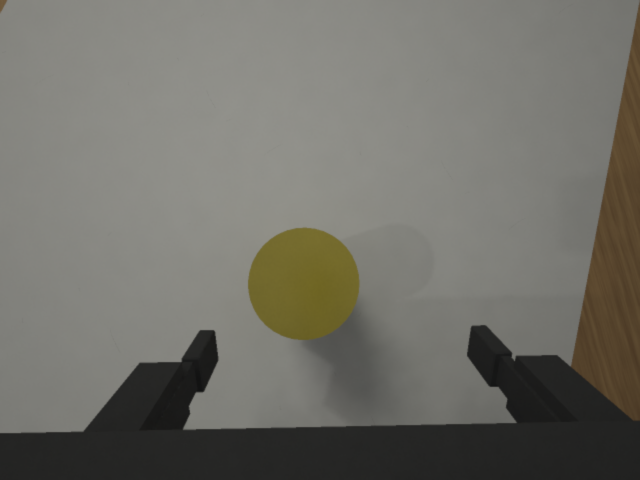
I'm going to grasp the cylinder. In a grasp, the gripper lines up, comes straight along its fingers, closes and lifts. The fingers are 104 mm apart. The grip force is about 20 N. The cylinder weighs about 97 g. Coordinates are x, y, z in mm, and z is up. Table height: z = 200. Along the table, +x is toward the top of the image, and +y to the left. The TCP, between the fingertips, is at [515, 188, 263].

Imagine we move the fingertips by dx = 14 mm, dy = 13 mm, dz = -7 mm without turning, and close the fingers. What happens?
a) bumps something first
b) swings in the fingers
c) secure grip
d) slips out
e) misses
c

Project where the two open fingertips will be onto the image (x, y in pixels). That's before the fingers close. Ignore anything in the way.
[194, 310] and [429, 306]

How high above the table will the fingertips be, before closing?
56 mm
